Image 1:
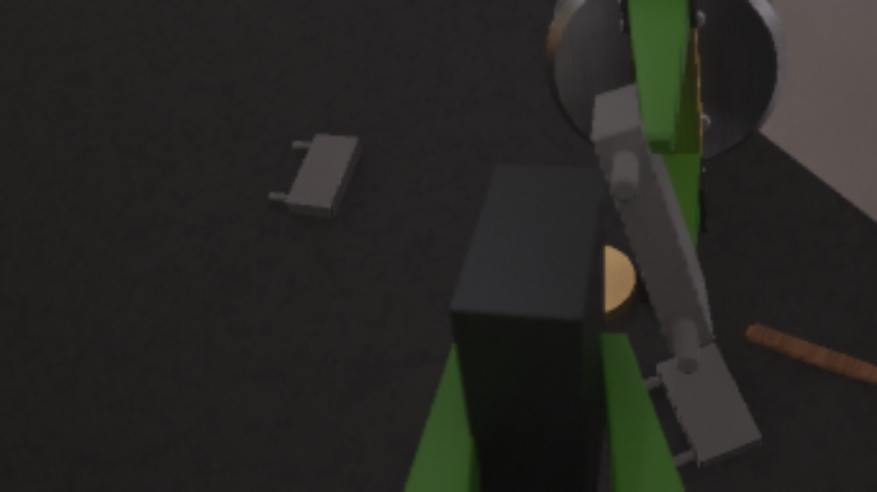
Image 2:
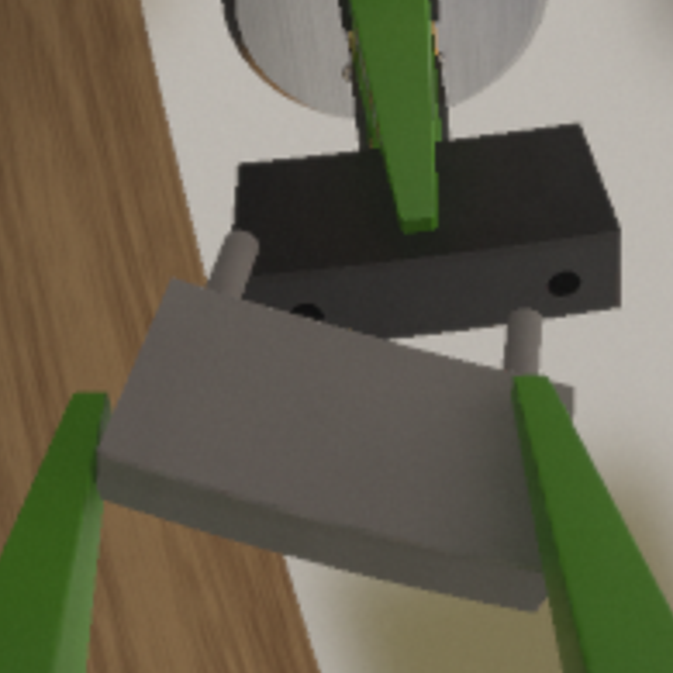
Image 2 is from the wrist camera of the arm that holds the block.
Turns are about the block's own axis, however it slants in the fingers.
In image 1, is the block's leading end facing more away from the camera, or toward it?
Toward
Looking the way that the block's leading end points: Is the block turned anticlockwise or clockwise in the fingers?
Clockwise
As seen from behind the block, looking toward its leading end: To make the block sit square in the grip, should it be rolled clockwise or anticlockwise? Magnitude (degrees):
Anticlockwise, 13°
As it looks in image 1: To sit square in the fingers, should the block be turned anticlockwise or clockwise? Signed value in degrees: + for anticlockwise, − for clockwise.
-13
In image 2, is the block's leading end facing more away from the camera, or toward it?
Away
